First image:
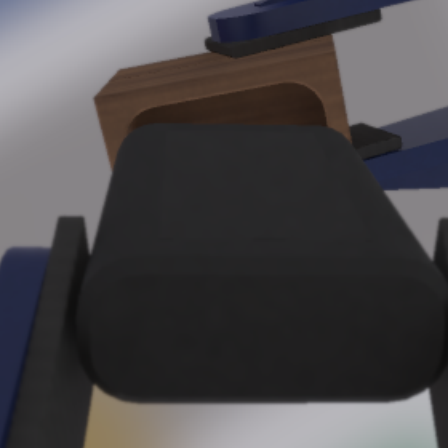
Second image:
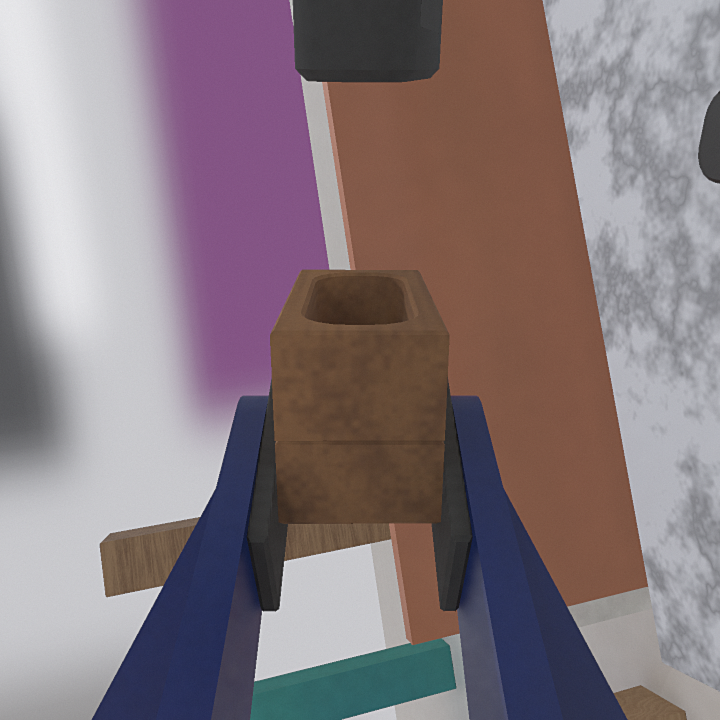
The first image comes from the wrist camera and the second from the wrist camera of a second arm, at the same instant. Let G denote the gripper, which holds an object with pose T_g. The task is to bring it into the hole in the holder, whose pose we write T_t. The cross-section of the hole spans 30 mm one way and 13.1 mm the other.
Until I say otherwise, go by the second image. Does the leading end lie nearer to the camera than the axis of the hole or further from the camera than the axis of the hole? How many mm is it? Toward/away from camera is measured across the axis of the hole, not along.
nearer, 3.5 mm

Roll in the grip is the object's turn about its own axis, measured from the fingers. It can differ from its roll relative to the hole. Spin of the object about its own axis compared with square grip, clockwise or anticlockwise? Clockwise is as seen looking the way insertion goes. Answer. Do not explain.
clockwise

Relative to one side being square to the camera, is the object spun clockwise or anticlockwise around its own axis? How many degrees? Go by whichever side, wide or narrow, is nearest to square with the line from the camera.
clockwise, 12°

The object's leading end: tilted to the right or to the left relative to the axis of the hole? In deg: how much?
0°

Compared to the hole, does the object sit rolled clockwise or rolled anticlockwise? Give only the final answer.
clockwise

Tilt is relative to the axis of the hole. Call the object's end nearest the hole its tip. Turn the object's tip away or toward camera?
toward

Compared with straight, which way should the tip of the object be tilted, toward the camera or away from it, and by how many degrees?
Toward the camera, 6°

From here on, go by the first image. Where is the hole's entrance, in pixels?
(226, 138)

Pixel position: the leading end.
(236, 171)

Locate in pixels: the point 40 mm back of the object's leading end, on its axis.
(259, 290)

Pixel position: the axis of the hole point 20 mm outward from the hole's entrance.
(215, 176)

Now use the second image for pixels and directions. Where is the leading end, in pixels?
(375, 79)

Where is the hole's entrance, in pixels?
(359, 294)

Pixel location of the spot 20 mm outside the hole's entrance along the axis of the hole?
(359, 134)

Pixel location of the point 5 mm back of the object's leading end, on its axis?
(376, 30)

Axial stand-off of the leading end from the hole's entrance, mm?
25.9 mm

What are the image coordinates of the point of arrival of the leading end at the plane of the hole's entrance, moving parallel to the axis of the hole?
(373, 300)

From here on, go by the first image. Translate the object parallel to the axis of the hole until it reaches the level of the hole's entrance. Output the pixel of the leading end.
(246, 122)

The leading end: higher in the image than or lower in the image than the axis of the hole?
higher

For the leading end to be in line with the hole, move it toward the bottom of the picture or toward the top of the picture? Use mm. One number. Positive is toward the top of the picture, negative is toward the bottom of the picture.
-2.4
